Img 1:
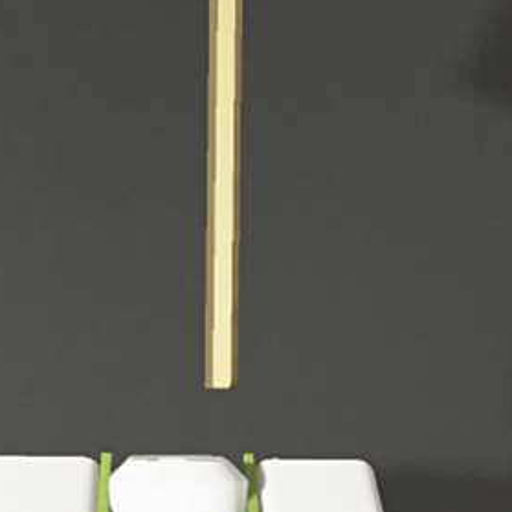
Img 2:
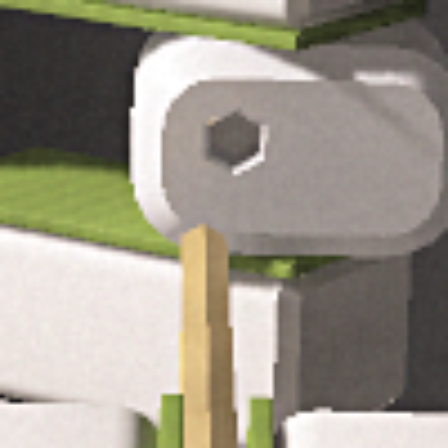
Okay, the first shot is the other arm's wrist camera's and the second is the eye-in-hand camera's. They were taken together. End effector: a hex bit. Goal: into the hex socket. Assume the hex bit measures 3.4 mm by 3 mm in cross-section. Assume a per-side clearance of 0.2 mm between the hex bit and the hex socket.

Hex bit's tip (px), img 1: (221, 388)
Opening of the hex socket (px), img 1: (169, 460)
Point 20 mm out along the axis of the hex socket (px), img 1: (170, 274)
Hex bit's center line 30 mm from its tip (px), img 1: (224, 102)
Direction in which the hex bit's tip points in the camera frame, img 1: [-0.01, 1.00, 0.05]
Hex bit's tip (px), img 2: (203, 248)
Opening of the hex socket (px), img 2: (234, 140)
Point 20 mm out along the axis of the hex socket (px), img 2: (239, 214)
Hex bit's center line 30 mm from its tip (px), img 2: (207, 389)
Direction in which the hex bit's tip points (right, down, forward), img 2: [-0.07, -0.32, 0.94]
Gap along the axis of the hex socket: 7.8 mm
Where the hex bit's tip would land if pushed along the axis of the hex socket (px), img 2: (203, 218)
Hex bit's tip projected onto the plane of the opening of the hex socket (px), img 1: (220, 461)
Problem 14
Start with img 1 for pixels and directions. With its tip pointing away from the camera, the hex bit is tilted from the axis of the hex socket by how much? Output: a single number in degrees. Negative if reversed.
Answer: 0
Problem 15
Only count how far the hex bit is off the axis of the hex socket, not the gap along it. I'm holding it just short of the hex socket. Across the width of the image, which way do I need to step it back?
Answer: To the left.
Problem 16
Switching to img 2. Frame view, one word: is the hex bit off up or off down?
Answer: down
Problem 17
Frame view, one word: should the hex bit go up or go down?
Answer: up
